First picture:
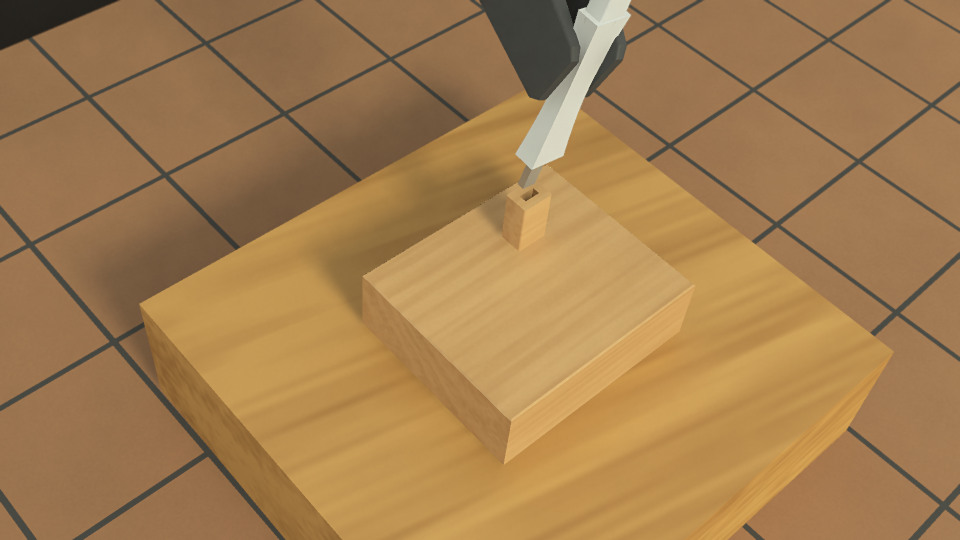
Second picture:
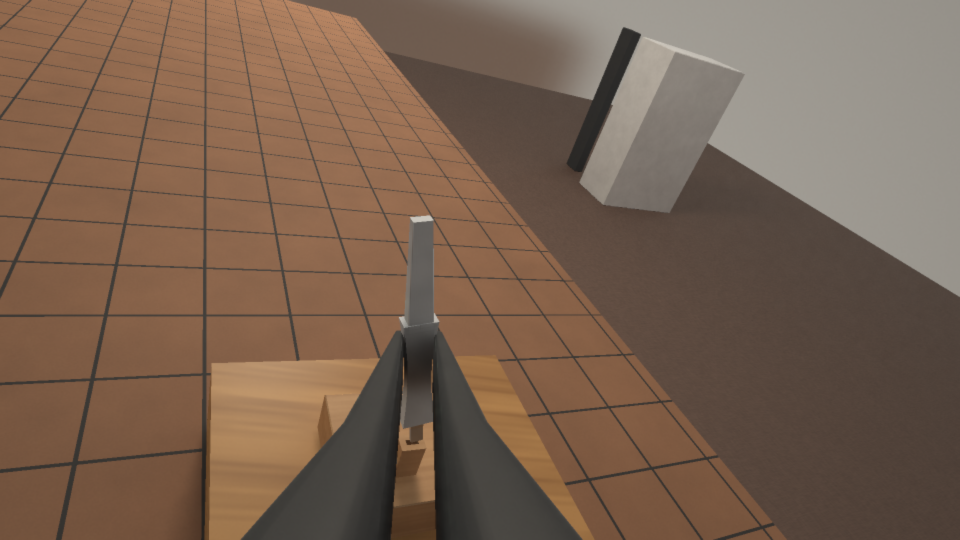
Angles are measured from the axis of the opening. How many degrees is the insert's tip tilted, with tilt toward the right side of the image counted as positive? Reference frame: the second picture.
13°
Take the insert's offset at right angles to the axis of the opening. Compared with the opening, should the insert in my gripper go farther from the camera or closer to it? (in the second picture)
It should go farther from the camera.
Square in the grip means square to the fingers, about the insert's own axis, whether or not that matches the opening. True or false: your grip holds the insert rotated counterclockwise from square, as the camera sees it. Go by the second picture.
True
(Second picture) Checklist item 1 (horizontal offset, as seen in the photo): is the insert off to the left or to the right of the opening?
Right
